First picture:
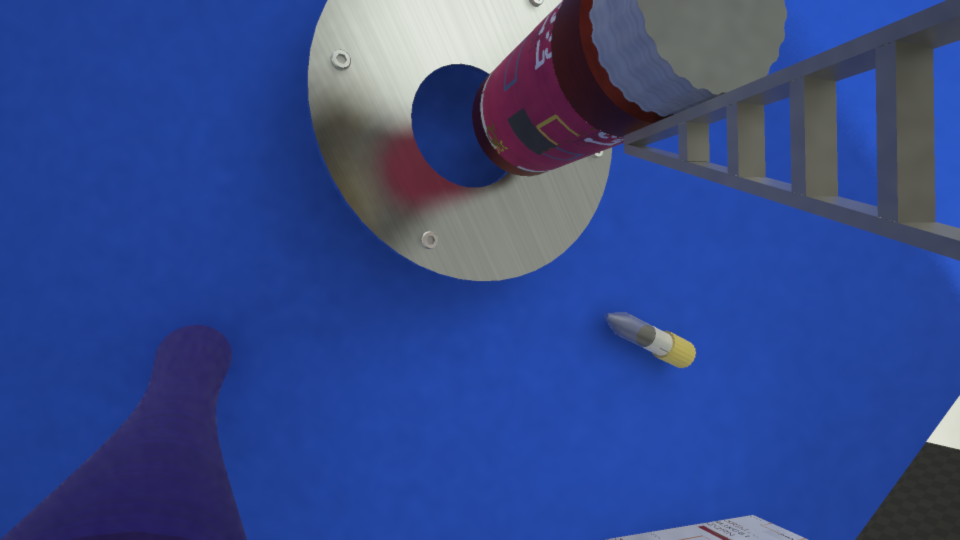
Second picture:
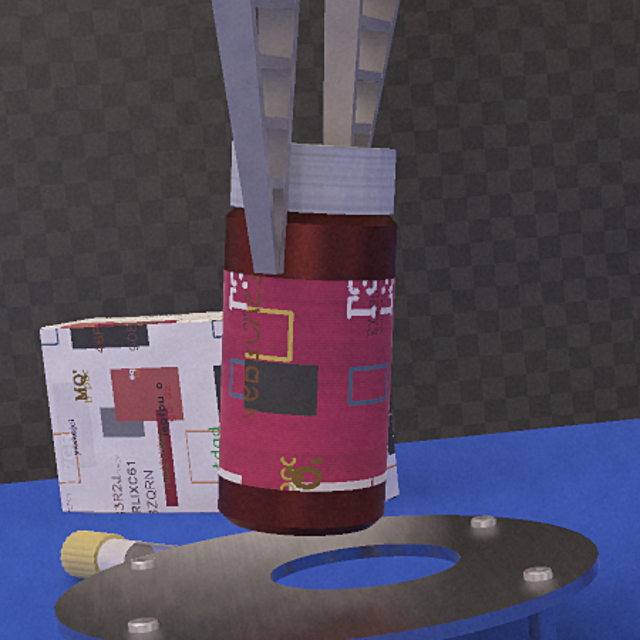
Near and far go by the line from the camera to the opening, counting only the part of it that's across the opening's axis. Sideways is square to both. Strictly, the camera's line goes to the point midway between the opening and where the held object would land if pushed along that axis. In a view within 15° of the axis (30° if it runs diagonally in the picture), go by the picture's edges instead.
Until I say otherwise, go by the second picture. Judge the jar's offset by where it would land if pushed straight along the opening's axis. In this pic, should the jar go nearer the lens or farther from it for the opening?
Nearer
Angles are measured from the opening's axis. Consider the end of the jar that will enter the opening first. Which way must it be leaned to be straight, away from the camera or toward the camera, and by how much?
Toward the camera, 2°
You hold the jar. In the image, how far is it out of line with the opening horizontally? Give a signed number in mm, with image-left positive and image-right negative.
+11 mm
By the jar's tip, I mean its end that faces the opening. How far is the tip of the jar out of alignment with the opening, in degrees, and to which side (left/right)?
8 degrees, left
